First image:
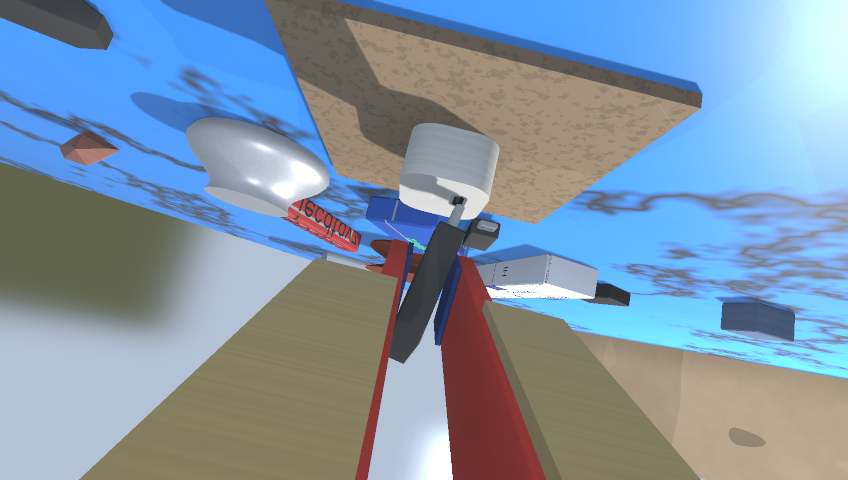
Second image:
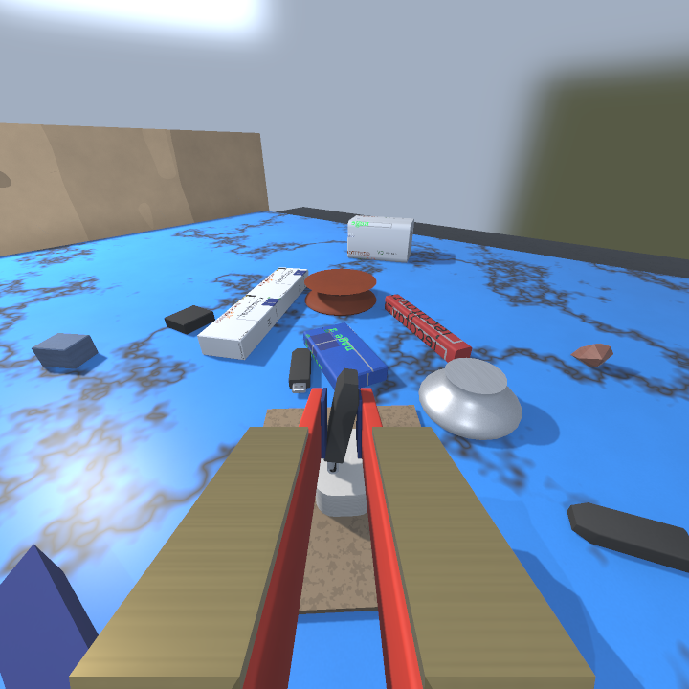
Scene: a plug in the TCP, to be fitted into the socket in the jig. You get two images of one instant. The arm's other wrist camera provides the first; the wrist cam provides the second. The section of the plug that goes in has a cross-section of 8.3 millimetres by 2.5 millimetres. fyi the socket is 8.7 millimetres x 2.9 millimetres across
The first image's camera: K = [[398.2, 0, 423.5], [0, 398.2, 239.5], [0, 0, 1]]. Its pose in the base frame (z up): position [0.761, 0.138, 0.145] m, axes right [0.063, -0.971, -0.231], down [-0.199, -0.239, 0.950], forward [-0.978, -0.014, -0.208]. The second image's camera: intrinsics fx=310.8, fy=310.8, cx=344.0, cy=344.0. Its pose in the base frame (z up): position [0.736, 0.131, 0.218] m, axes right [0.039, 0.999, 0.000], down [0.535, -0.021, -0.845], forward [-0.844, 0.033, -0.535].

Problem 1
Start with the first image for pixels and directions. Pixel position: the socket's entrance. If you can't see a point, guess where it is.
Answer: (457, 201)
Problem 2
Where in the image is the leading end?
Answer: (458, 208)
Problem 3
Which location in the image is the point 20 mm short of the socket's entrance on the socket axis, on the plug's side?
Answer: (442, 269)
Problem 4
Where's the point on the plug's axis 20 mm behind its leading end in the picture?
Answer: (430, 273)
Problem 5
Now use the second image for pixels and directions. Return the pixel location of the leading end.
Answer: (331, 461)
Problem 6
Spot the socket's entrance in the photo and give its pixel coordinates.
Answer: (333, 462)
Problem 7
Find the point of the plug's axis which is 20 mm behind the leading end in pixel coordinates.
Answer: (339, 426)
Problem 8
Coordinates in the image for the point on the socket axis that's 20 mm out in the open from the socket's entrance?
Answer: (331, 428)
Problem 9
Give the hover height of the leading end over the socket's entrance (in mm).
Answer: 2
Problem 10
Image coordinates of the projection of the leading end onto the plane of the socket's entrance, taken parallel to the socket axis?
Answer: (331, 464)
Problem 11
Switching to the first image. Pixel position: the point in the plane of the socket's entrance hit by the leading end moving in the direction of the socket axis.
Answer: (460, 201)
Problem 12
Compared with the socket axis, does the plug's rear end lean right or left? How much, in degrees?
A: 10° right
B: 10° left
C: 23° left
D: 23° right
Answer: B
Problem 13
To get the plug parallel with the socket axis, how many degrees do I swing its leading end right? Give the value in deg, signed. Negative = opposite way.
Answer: -10
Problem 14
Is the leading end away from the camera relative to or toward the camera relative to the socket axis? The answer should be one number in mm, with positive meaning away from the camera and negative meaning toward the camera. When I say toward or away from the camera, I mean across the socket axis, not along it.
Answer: -1
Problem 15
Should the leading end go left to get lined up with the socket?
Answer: Yes
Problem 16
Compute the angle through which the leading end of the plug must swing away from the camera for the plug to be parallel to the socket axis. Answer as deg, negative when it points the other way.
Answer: -1
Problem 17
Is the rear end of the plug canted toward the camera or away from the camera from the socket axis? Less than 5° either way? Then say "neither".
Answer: neither
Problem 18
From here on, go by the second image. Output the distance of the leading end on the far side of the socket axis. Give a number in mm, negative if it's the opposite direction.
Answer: -1
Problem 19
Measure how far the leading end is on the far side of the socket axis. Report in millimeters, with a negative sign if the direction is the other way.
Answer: -1
